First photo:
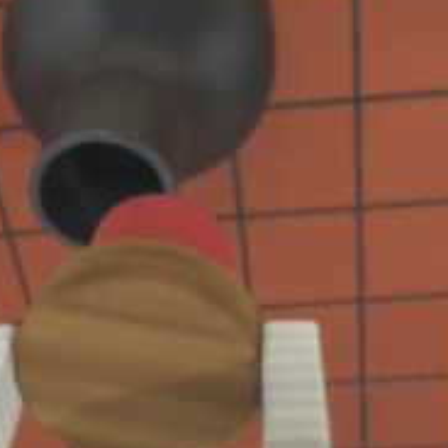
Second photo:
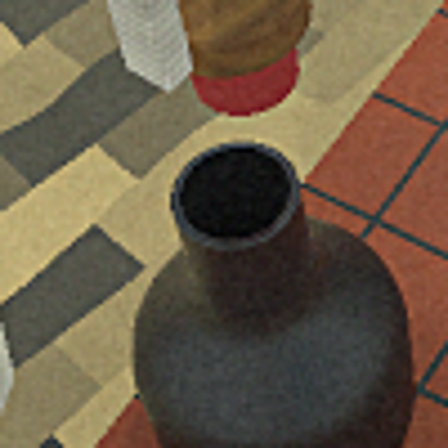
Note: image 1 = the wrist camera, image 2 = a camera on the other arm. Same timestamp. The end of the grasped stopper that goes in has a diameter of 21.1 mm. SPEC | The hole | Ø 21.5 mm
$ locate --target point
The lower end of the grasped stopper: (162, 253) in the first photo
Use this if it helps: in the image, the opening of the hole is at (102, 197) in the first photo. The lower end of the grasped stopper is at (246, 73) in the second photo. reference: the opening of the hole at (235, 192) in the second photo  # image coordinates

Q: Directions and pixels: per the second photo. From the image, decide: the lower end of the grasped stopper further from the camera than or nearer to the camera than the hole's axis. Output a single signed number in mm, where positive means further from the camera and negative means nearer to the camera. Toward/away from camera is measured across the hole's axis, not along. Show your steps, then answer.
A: The second photo: leading end at (246, 73), hole at (235, 192)
The first photo: leading end at (162, 253), hole at (102, 197)
Let g be the gap along the axis, d the offset away from the second photo's camera, and s the offset to the right in the second photo
s ≈ 7.1 mm
In the second photo it looks 21.1 mm out along the axis: 0.58 g + 0.81 d - 0.02 s = 21.1
In the first photo it looks 5.6 mm out along the axis: 0.55 g - 0.78 d + 0.29 s = 5.6
Solving: g = 21.6 mm, d = 10.7 mm
Final answer: 10.7

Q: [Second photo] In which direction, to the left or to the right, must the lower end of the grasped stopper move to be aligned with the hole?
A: left
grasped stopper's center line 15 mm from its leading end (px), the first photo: (149, 321)
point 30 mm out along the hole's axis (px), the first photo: (70, 312)
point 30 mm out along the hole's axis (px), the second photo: (211, 97)
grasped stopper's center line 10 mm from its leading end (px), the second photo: (237, 39)
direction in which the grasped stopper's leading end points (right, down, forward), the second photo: [0.06, 0.62, 0.78]
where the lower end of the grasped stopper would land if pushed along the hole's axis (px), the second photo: (260, 141)
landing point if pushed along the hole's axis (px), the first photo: (173, 177)

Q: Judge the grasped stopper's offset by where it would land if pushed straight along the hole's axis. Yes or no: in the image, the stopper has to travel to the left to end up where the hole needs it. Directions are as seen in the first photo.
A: Yes

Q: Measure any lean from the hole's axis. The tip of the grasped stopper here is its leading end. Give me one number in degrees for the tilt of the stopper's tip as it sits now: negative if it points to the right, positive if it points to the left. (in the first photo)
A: -2°

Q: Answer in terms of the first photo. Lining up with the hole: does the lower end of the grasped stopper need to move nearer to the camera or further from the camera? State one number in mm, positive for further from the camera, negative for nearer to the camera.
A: 6.8
